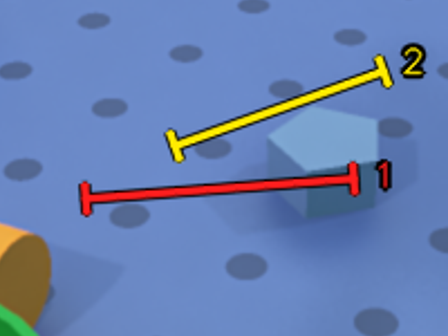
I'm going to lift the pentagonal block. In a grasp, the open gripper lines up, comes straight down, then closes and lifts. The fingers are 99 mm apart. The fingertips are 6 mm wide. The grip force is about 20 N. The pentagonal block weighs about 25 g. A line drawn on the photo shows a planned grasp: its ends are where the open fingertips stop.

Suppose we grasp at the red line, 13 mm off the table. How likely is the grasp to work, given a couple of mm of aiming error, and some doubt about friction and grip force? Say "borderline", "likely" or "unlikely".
unlikely
